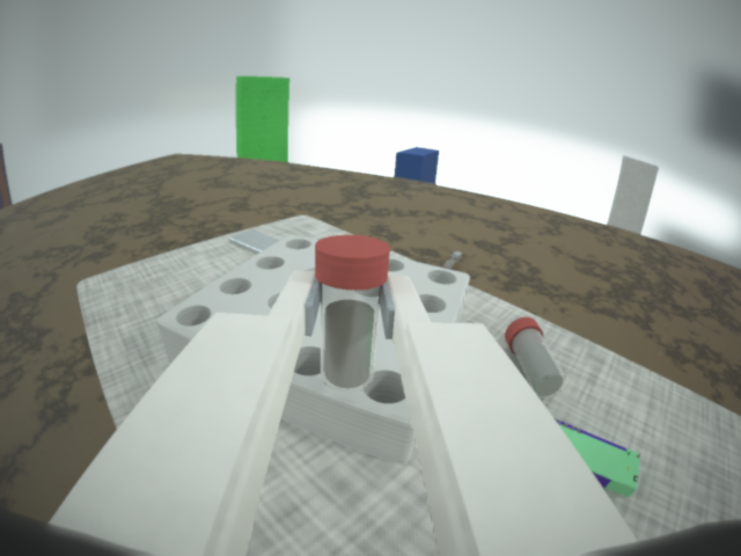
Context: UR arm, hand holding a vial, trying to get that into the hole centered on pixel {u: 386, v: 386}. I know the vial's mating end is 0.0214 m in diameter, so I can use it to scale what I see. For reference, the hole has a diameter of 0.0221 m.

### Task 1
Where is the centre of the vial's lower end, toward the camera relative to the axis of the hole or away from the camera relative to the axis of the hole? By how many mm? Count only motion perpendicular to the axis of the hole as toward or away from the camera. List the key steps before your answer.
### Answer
Tip at (347, 377), hole at (386, 386)
Gap along the axis ≈ 13.9 mm
Pushed straight in, it lands at (346, 399)
Its miss has a component of 17.0 px toward the camera
Scale that way ≈ 1.59 px/mm
Offset = 17.0 / 1.59 = 10.7 mm
Answer: 10.7 mm toward

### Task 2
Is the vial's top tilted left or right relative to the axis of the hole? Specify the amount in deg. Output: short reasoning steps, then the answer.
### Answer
Tip at (347, 377)
50 mm back along its center line: (351, 262)
If it were straight, that would be at (351, 268)
The difference has a component of 0.8 px left
At about 2.92 px/mm, that's 0.8 / 2.92 = 0.3 mm
Its top leans asin(0.3 / 50) = 0° that way
Answer: 0°

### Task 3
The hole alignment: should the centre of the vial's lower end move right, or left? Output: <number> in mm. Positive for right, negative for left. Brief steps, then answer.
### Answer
Tip at (347, 377), hole at (386, 386)
Gap along the axis ≈ 13.9 mm
Pushed straight in, it lands at (346, 399)
Its miss has a component of 38.9 px left
Scale that way ≈ 2.25 px/mm
Offset = 38.9 / 2.25 = 17.3 mm
Answer: 17.3

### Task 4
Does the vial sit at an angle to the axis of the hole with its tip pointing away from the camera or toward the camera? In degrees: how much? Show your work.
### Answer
If it were straight, the vial would be seen about 46° from end-on
It's seen about 52° from end-on
Its top leans 52 - 46 = 6° away from the camera, so its tip points toward the camera
Answer: 6° toward

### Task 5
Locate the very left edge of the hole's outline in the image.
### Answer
(362, 384)

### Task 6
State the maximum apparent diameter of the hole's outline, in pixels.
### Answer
48

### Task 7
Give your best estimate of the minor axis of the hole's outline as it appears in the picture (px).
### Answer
33

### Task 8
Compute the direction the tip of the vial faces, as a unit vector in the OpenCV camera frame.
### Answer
[-0.06, 0.92, 0.38]

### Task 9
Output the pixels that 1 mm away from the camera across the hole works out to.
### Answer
1.5

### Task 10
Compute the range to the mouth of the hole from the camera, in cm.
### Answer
17.0 cm
